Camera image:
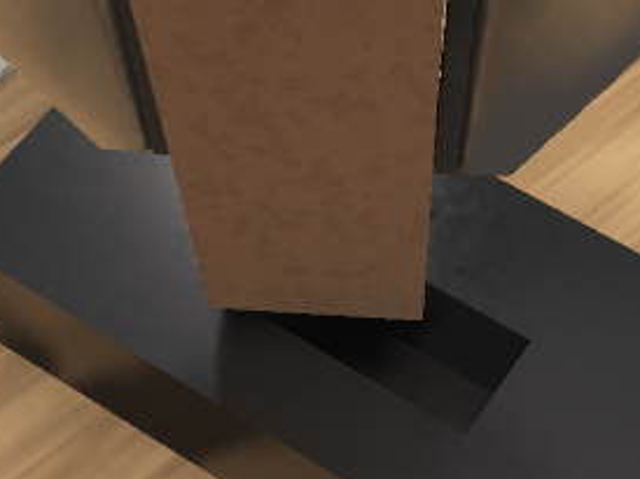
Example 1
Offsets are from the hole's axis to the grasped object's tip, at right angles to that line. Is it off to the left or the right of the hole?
left

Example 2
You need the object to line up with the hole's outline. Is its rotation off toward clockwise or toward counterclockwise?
It's off toward counterclockwise.

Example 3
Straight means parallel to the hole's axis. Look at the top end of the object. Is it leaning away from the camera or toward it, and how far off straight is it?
Toward the camera, 2 degrees

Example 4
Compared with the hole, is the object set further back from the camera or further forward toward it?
Further back

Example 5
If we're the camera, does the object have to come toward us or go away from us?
toward us
